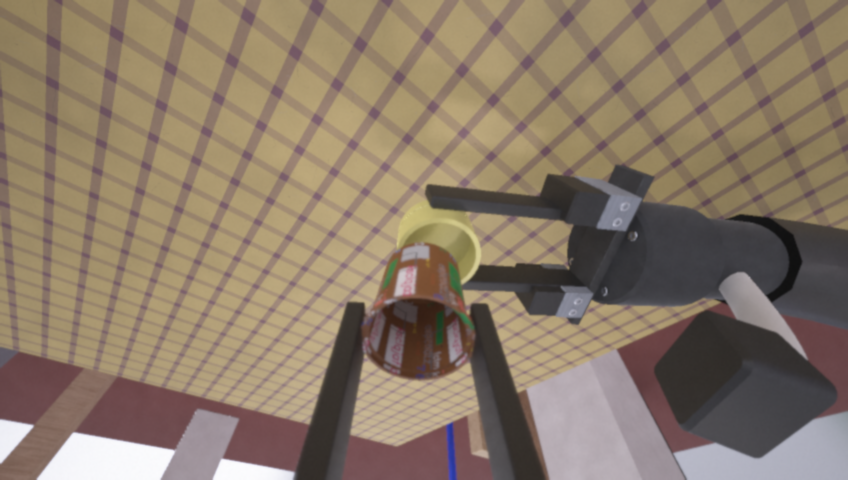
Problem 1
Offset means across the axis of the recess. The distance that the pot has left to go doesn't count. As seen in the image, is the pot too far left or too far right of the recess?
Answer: Too far left
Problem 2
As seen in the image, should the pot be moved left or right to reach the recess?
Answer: Right
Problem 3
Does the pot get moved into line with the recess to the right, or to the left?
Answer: right
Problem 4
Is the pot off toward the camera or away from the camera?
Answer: away from the camera
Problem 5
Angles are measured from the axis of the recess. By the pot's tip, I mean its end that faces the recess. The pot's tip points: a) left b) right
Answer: b
